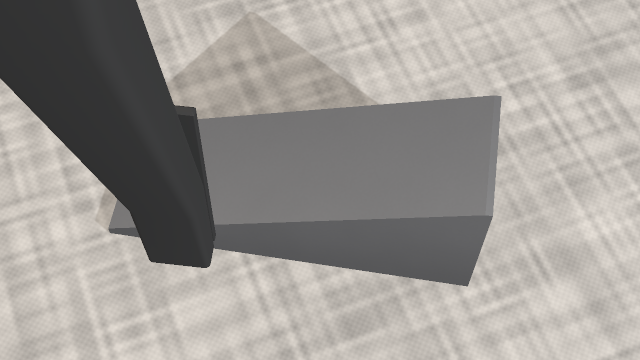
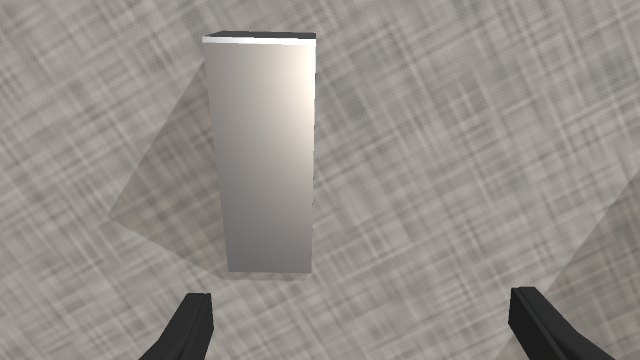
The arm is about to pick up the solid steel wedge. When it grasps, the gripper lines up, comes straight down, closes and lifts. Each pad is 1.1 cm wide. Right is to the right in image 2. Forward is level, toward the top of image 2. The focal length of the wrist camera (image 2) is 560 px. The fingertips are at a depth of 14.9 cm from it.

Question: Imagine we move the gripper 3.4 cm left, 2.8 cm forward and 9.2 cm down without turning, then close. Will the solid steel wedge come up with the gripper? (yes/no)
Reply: yes

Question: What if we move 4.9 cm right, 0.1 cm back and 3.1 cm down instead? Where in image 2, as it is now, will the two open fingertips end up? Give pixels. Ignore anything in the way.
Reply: [384, 263] and [632, 258]

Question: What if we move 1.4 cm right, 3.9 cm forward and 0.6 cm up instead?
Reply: [257, 177] and [592, 170]

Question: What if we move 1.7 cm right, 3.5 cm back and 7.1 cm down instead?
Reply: [290, 294] and [485, 291]

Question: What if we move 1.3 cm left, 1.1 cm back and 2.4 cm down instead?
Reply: [188, 303] and [440, 298]

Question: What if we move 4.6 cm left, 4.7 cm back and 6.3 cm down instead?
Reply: [131, 332] and [329, 328]

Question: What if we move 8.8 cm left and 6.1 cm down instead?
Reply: [4, 224] and [218, 220]
